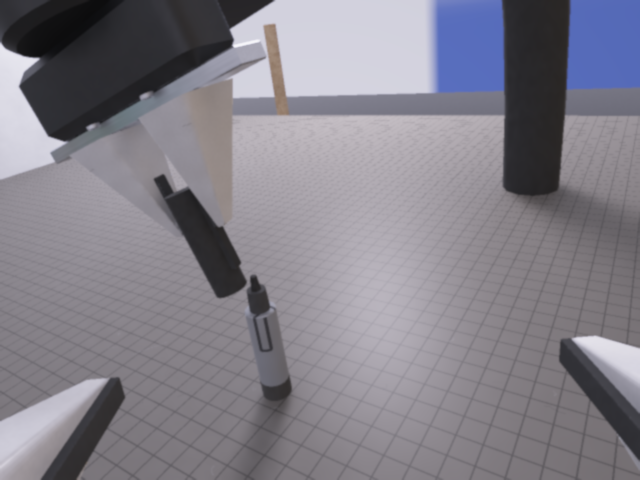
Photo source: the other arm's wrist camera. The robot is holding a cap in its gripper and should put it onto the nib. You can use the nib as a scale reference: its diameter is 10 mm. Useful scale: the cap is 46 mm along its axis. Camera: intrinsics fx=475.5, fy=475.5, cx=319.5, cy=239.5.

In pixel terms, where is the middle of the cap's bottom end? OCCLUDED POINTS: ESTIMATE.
[232, 289]
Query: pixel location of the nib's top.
[253, 275]
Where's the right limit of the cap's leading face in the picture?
[247, 281]
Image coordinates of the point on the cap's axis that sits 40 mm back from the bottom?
[188, 205]
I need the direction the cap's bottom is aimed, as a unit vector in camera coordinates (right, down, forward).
[0.39, 0.88, 0.29]
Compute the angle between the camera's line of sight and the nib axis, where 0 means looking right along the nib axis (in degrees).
62°
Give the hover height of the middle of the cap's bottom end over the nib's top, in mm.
2 mm
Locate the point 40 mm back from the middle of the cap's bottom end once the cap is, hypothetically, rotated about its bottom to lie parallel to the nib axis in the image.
[211, 202]
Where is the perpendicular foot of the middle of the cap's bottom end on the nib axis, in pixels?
[252, 271]
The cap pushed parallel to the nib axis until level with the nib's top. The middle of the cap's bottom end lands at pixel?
[233, 294]
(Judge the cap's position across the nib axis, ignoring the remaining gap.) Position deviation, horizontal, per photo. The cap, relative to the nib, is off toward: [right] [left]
Left
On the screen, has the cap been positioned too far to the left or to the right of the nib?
It has been positioned too far to the left.
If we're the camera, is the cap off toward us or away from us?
toward us
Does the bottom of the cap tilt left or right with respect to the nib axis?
Right
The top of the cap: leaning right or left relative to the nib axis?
Left
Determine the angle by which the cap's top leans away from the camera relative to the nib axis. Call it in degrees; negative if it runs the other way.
11
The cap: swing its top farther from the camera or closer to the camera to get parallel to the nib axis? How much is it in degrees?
Closer, 11°
